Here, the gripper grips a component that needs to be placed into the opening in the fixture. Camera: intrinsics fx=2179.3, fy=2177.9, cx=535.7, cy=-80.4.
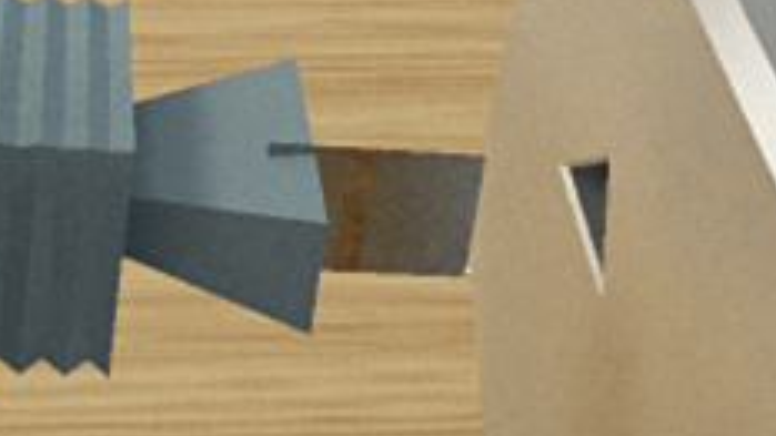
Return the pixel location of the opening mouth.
(589, 205)
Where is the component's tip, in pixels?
(470, 197)
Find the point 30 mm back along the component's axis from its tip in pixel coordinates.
(20, 172)
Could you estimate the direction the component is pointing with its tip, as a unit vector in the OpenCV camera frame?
[0.97, 0.08, 0.23]
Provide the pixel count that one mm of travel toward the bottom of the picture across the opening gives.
14.2
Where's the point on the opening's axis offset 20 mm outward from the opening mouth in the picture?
(313, 240)
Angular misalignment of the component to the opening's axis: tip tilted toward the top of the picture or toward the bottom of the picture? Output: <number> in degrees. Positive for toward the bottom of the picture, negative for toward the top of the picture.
9.9
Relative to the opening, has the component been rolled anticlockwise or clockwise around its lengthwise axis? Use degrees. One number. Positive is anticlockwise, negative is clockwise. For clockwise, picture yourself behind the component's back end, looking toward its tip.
-2.2
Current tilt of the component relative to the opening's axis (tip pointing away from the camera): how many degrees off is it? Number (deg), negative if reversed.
-3.4
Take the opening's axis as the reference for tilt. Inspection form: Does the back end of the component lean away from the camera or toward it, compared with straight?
The back end leans 3.4° away from the camera.
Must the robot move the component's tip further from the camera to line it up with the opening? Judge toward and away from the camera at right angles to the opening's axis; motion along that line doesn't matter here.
yes
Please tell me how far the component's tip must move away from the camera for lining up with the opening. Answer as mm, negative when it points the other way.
3
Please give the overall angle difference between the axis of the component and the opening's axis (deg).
10.4°
